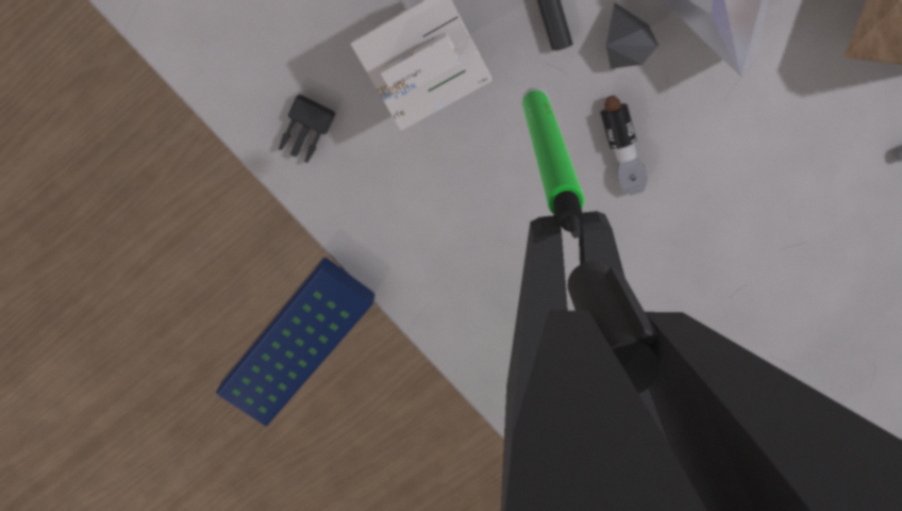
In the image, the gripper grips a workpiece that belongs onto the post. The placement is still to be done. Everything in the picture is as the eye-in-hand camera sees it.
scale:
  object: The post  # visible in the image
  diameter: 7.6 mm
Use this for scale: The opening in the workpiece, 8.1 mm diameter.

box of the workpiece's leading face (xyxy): [567, 261, 614, 305]
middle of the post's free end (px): (576, 234)
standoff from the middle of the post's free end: 21.6 mm
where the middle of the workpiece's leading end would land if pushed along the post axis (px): (578, 244)
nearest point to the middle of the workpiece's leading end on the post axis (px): (588, 273)
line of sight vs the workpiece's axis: 23°

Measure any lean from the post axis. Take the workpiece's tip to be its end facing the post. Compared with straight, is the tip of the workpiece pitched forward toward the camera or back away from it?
The tip is pitched back away from the camera.

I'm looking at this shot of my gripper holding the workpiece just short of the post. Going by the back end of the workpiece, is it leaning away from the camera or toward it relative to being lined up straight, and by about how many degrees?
Toward the camera, 8°

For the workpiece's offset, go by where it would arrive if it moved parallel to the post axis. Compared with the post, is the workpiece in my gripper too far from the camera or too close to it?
It's too far from the camera.

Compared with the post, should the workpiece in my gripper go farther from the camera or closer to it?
It should go closer to the camera.
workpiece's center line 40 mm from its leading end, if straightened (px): (620, 381)
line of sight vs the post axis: 27°
